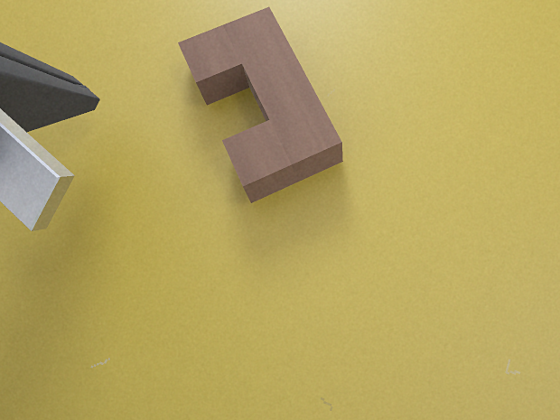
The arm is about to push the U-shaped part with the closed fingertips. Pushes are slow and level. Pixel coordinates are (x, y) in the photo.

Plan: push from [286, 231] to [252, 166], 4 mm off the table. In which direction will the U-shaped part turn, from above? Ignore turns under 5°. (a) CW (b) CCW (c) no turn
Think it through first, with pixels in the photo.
In the photo, it goes mostly up.
The center of mass is at [266, 99]. Projected to the push's height, it's at [267, 105].
The push's line passes left of the center of mass.
Pushing up, left of the center of mass, turns it clockwise.
Answer: a
